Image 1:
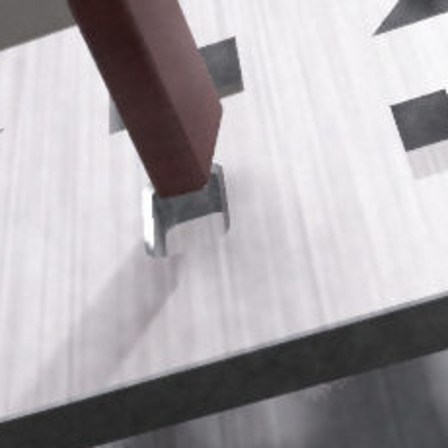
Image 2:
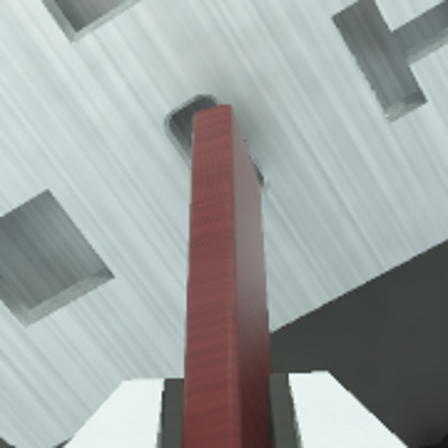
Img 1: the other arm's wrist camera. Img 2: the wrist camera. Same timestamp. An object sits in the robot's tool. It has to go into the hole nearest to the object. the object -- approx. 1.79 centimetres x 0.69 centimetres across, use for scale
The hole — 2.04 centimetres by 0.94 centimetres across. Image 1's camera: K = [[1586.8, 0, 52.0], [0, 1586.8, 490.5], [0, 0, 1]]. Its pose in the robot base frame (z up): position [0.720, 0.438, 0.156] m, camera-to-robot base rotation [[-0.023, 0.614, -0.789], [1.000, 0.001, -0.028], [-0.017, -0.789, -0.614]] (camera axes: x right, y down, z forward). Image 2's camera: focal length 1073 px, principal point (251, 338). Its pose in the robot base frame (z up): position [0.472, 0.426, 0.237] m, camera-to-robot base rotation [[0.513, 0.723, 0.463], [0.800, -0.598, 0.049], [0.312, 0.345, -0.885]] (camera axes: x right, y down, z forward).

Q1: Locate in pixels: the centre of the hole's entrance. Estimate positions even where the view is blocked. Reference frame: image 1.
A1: (184, 208)
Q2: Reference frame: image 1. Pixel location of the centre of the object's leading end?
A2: (192, 154)
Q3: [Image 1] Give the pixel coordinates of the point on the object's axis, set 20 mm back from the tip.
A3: (134, 23)
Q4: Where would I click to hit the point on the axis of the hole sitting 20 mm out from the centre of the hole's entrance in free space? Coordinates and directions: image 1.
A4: (137, 71)
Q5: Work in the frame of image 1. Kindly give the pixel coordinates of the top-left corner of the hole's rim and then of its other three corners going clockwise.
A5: (148, 183), (215, 162), (224, 235), (152, 257)
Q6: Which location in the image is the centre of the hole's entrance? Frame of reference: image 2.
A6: (217, 155)
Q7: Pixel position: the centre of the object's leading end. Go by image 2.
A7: (227, 152)
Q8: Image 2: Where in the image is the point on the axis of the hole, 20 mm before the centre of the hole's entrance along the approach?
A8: (218, 202)
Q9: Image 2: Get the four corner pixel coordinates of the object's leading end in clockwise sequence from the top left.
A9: (194, 114), (228, 104), (258, 189), (226, 198)
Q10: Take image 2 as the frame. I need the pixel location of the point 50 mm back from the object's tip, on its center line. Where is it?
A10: (230, 336)
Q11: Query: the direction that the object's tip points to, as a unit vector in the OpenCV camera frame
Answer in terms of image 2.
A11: [-0.03, -0.62, 0.78]
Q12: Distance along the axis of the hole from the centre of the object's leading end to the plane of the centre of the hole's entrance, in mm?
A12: 6.3 mm
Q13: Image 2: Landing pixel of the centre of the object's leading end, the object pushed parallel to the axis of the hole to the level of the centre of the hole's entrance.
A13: (226, 139)
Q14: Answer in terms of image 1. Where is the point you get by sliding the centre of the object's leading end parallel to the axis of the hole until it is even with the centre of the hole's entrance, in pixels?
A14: (206, 195)
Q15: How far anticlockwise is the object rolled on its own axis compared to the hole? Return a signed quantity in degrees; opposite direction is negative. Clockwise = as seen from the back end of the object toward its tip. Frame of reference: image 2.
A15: -13
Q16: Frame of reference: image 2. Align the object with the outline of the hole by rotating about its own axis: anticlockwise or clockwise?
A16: anticlockwise
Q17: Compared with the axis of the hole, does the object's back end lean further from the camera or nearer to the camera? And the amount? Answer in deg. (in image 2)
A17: further, 7°
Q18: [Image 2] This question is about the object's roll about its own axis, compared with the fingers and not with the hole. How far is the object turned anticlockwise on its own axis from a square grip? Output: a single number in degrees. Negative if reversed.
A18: 16
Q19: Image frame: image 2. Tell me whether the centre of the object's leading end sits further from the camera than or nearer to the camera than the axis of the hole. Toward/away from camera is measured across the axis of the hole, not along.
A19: nearer
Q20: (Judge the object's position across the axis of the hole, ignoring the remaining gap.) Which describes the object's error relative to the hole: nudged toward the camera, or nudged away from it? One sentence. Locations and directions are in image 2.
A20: It's nudged toward the camera.
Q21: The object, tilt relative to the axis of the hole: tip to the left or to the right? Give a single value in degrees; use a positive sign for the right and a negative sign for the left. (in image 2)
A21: 1
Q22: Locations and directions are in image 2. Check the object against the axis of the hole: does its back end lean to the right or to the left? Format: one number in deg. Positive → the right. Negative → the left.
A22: -1
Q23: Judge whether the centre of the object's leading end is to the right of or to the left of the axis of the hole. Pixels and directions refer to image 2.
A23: right
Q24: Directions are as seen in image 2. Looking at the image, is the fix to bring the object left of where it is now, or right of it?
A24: The fix is to bring it left.
